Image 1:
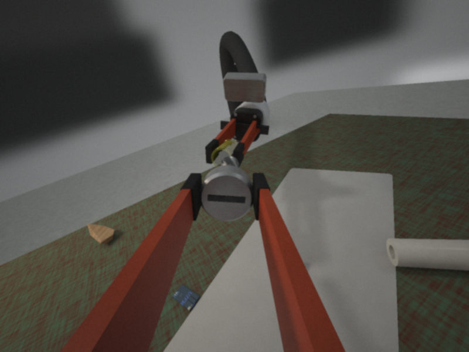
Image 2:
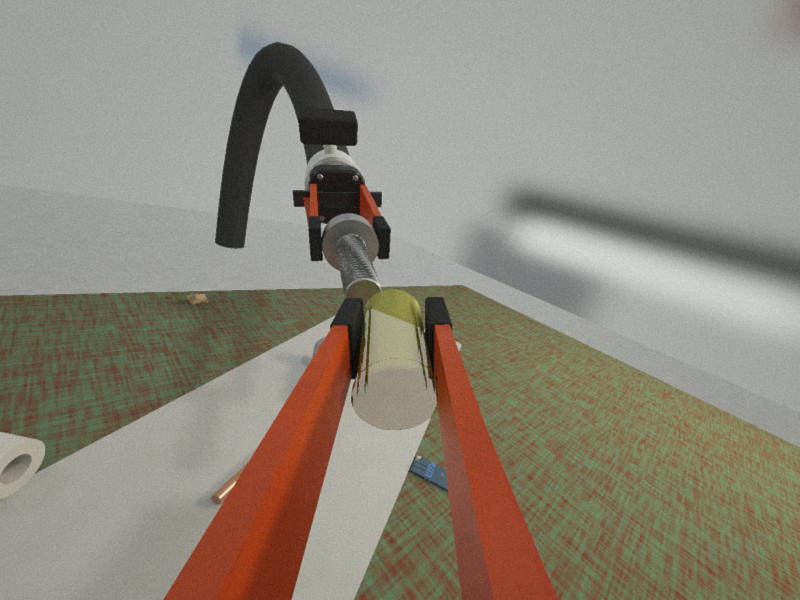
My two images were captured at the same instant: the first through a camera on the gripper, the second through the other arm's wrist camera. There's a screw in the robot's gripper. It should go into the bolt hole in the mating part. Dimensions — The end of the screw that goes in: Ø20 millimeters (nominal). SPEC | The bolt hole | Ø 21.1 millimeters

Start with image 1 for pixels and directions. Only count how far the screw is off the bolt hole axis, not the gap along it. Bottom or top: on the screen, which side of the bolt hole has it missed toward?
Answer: bottom
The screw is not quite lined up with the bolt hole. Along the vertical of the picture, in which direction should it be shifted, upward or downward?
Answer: Upward
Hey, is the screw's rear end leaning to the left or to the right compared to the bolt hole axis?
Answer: right
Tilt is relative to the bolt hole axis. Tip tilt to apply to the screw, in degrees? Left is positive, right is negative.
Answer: -10°
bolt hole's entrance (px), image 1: x=221, y=158
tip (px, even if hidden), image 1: x=229, y=164
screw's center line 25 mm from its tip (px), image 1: x=229, y=171
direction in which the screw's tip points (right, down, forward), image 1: [0.00, -0.34, 0.94]
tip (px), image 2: x=363, y=295
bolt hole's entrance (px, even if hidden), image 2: x=392, y=314
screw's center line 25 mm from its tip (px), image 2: x=358, y=274
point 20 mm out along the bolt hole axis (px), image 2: x=390, y=292
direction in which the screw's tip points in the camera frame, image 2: [0.22, 0.51, -0.83]
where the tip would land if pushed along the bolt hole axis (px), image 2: x=362, y=315
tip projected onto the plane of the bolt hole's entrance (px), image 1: x=232, y=159
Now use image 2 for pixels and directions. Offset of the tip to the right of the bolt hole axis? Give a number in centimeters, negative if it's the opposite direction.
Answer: -1.4
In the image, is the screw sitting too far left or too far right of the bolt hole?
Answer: Left
